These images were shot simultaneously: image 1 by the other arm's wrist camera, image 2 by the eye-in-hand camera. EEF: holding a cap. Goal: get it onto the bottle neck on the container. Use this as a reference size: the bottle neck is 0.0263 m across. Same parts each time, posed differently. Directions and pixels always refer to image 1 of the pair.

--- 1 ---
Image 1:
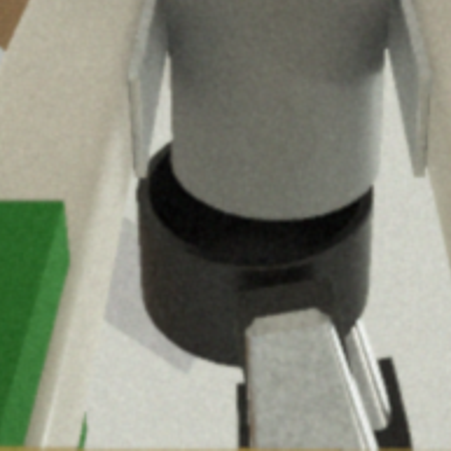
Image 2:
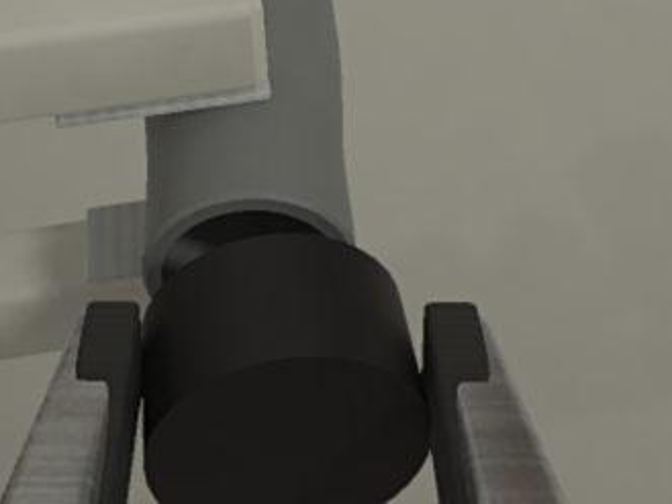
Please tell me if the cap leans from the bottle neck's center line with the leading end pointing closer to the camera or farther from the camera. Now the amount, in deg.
Closer, 4°
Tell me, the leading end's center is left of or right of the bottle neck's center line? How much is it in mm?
Left, 3 mm
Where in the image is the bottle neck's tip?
(276, 159)
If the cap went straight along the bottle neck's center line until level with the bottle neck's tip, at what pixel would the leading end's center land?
(254, 149)

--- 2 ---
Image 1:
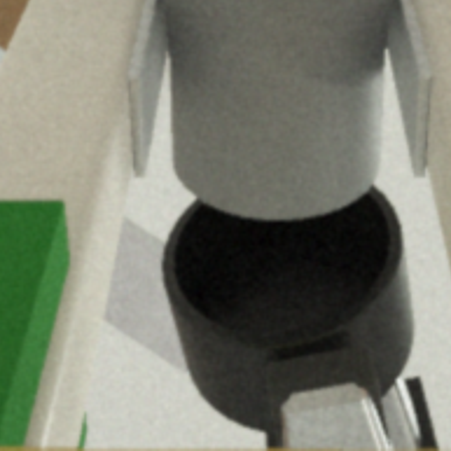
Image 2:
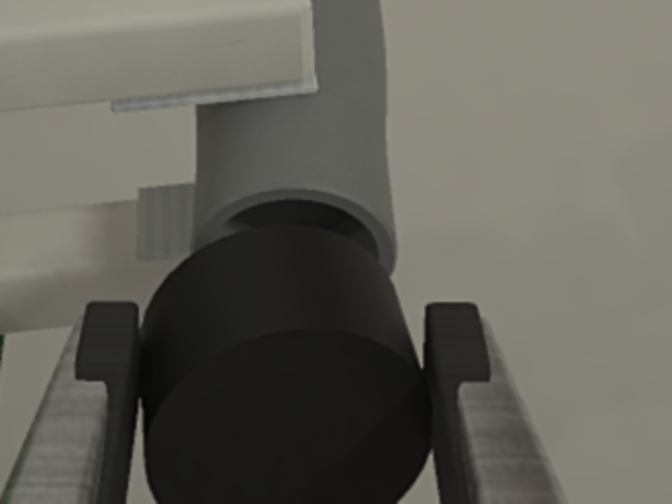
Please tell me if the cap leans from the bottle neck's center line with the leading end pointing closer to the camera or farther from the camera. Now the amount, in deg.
Closer, 9°
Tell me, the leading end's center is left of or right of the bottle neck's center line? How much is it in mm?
Right, 1 mm
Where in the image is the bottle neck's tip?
(276, 159)
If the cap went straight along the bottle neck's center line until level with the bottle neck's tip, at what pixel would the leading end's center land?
(281, 171)

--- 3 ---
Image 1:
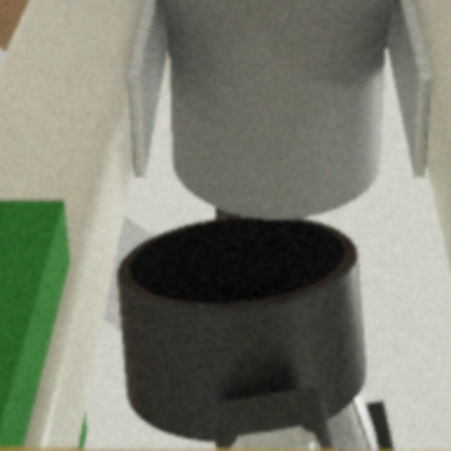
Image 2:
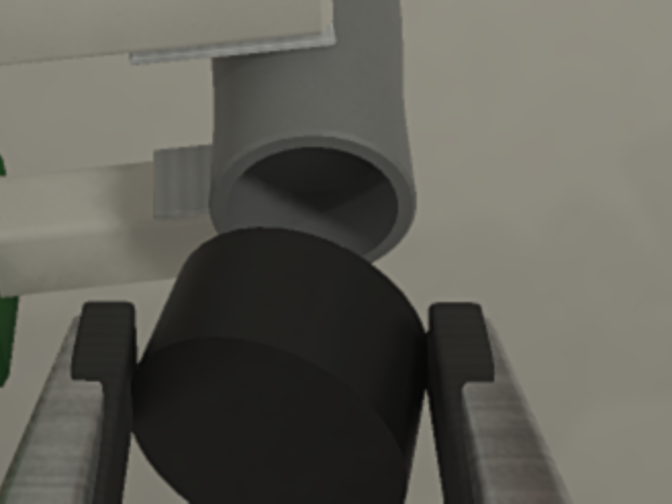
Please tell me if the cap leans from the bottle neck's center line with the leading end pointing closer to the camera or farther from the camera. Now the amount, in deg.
Farther, 16°
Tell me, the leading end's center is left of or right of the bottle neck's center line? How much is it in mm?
Left, 5 mm
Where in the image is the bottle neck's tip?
(276, 159)
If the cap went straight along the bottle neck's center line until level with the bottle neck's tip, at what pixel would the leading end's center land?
(237, 168)

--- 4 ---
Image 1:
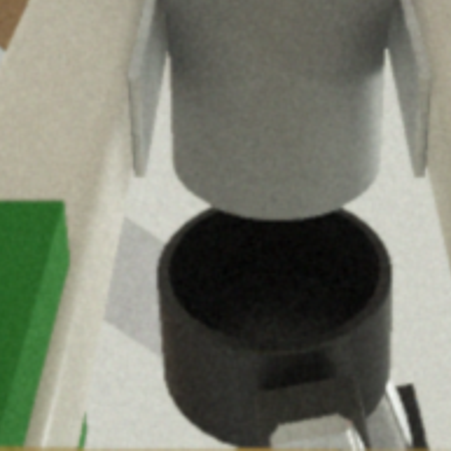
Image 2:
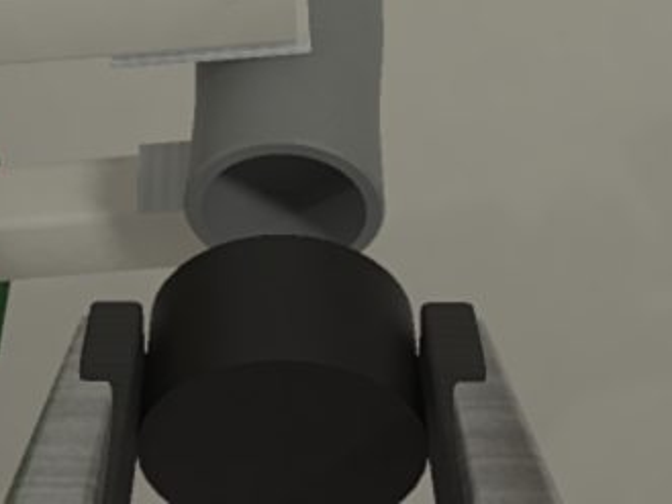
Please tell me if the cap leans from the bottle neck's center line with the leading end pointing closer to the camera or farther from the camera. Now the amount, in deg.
Closer, 2°
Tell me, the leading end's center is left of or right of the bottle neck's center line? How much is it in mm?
0 mm
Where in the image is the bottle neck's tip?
(276, 159)
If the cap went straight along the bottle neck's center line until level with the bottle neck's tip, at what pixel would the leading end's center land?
(274, 158)

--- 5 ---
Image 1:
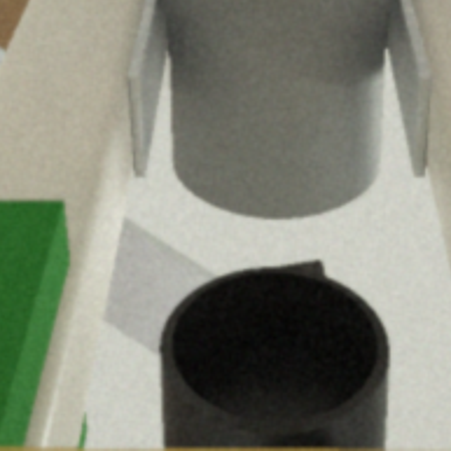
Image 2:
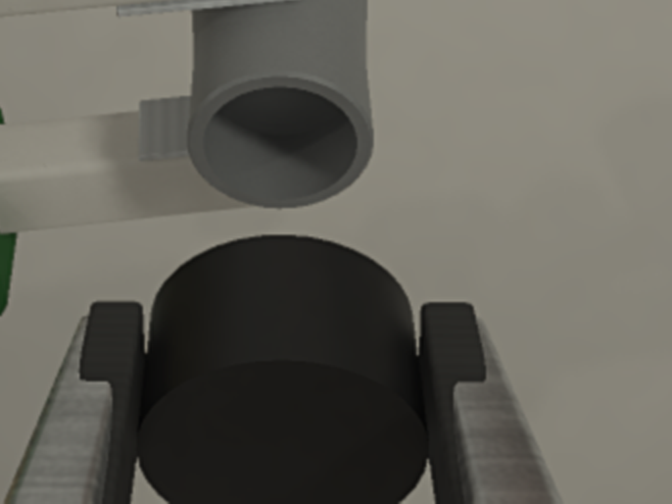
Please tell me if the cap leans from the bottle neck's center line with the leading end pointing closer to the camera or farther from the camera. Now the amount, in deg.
0°
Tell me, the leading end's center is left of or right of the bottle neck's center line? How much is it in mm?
0 mm
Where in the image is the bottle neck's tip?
(276, 159)
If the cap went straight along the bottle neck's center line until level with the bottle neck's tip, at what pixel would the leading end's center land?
(276, 159)

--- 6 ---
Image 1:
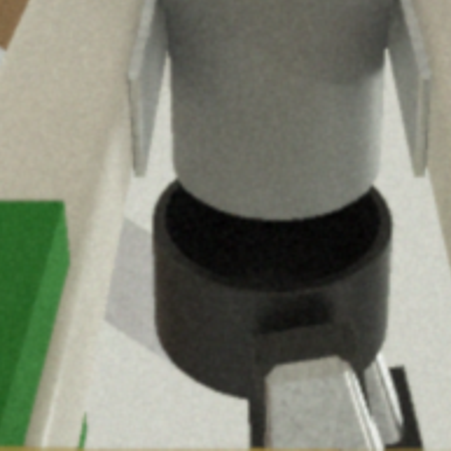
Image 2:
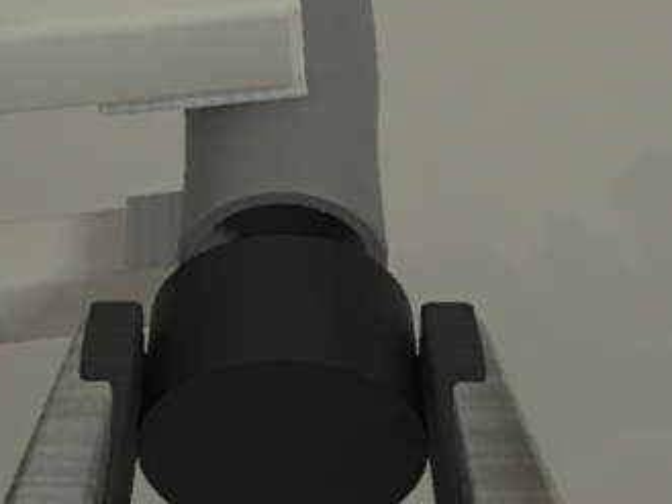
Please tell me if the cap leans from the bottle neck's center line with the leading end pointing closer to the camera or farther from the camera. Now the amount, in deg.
0°
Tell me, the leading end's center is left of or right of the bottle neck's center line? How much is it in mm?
0 mm
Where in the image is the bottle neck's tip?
(276, 159)
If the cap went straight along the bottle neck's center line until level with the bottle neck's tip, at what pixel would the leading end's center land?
(272, 160)
